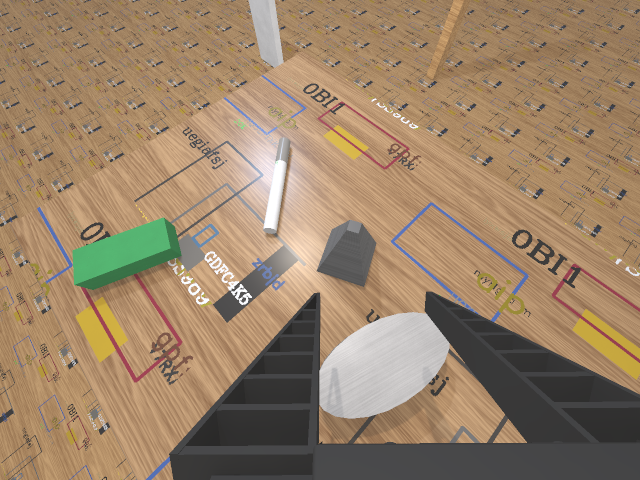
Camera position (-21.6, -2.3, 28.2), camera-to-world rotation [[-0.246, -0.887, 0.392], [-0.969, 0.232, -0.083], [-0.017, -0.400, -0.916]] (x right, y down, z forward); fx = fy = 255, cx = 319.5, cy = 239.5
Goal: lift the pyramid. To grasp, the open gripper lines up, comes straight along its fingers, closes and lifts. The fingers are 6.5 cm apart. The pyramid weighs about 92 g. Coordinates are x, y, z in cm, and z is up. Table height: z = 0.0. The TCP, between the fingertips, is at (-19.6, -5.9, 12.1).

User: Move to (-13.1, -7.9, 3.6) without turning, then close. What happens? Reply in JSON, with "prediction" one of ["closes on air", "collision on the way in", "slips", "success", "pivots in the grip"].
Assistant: {"prediction": "success"}

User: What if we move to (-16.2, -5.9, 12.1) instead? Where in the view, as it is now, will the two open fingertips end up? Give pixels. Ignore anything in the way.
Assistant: (307, 253) and (404, 251)

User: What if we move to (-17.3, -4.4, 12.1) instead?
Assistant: (290, 273) and (390, 271)
